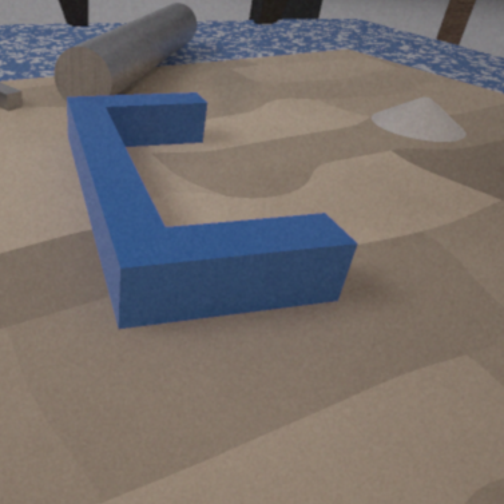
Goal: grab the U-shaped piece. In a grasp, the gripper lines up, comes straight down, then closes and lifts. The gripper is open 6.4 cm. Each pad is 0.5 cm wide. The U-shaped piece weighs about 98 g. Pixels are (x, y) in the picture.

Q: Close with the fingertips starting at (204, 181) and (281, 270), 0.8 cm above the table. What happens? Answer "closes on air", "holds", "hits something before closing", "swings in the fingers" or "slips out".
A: hits something before closing
